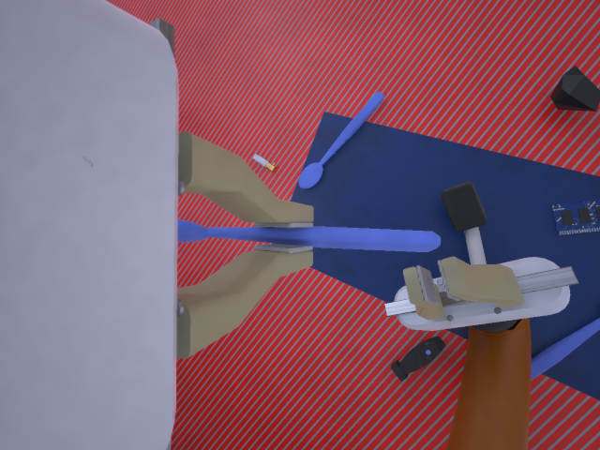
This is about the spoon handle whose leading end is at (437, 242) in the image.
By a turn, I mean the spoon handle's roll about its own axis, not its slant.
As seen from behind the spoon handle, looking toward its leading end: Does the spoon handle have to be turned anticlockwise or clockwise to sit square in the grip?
clockwise
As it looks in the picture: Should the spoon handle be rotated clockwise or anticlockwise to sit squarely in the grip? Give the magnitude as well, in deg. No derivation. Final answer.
clockwise, 27.0°
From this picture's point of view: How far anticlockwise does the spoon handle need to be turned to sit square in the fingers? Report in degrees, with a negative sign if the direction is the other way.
-27.0
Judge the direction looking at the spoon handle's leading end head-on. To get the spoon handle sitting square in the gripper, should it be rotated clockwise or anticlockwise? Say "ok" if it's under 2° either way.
anticlockwise
